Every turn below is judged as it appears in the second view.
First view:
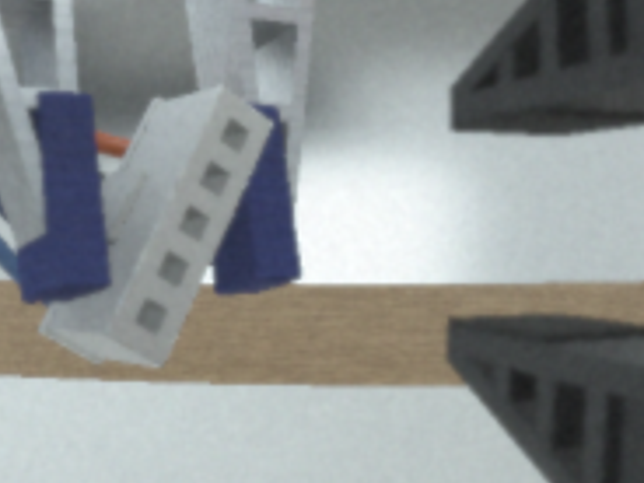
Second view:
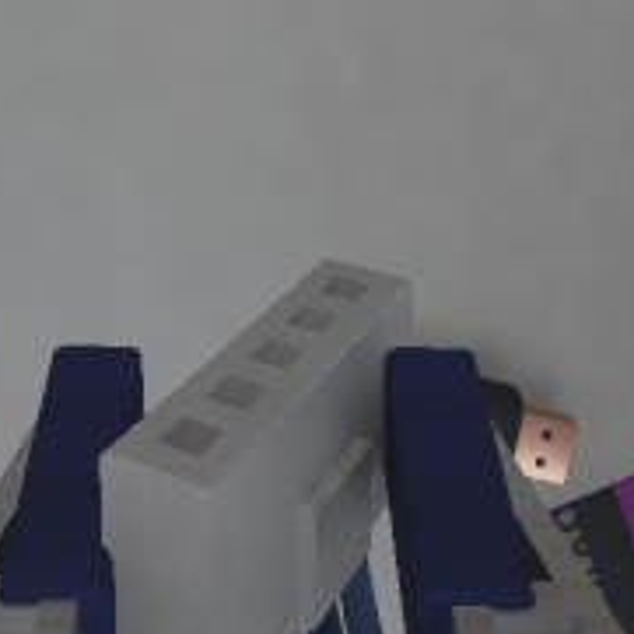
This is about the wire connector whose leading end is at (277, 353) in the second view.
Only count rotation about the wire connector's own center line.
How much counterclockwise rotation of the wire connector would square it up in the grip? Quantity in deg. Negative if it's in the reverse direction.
30
